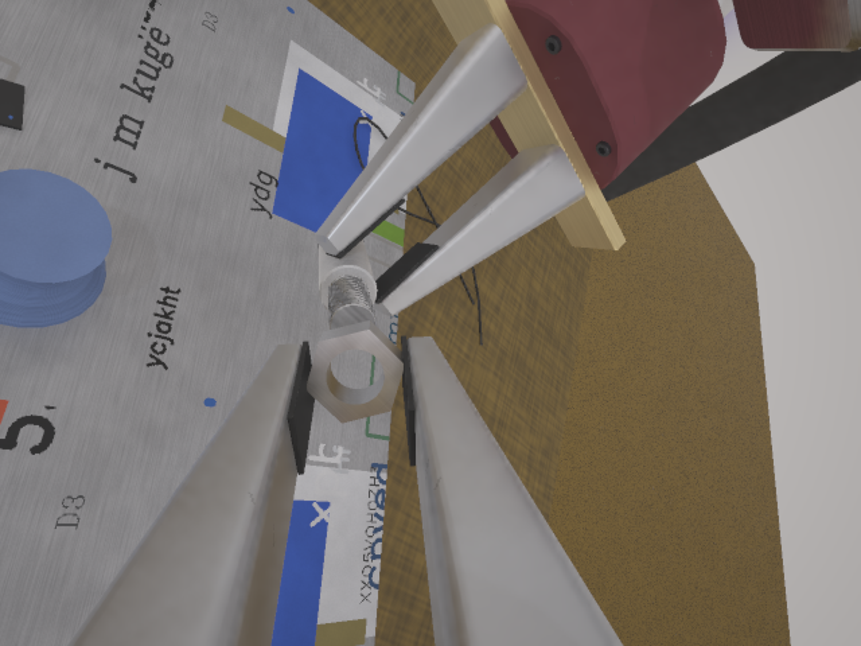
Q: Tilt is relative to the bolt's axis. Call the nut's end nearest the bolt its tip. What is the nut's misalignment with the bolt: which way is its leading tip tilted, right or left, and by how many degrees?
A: Right, 5 degrees

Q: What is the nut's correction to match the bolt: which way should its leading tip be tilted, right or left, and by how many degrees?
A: Left, 5 degrees

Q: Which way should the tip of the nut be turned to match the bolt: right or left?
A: Left

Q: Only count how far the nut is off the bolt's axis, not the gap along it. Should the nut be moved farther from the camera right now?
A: No

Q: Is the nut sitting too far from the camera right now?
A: Yes

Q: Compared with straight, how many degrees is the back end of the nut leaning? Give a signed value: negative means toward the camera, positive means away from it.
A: -14°

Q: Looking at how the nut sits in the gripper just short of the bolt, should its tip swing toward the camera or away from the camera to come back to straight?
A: Its tip should swing 14° toward the camera.
